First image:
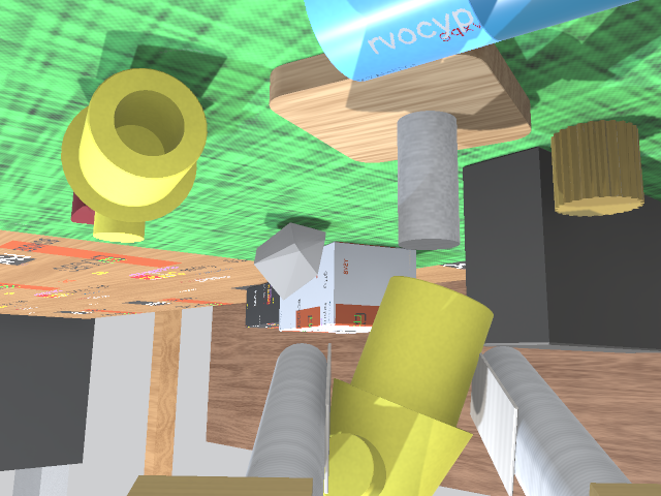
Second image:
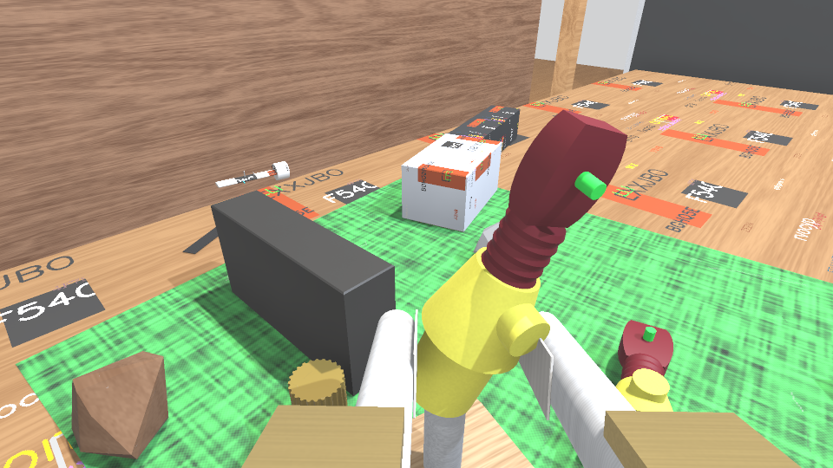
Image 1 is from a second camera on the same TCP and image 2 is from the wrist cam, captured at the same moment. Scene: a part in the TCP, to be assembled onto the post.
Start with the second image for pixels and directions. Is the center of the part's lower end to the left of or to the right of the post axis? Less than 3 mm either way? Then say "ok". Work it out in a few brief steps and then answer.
Leading end at (438, 384), post at (445, 408)
Gap along the axis ≈ 11.2 mm
Pushed straight on, it lands at (437, 409)
Its miss has a component of 7.5 px to the left
Scale that way ≈ 3.14 px/mm
Offset = 7.5 / 3.14 = 2.4 mm
=> ok

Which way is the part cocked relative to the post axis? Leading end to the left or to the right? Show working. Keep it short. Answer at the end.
Leading end at (438, 384)
50 mm back along its center line: (514, 259)
If it were straight, that would be at (444, 246)
The difference has a component of 70.6 px to the right
At about 4.0 px/mm, that's 70.6 / 4.0 = 17.6 mm
Its tail end leans asin(17.6 / 50) = 21° that way, so its leading end points to the left
=> left

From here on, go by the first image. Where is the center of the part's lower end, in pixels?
(441, 296)

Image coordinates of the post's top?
(428, 244)

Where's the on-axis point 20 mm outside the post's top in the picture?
(430, 337)

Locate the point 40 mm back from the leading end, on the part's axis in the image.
(375, 481)

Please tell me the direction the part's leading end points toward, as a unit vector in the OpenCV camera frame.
[0.37, -0.91, 0.19]

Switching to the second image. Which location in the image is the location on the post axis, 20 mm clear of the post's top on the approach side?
(447, 363)

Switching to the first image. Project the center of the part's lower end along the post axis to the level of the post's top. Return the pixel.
(440, 244)
